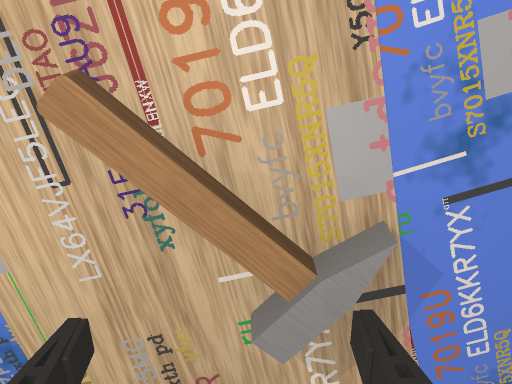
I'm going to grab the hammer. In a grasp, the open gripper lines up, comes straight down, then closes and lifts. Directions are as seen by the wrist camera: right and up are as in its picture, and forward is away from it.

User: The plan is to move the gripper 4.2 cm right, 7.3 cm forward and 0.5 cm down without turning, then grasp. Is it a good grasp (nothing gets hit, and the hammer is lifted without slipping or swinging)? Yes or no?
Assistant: Yes
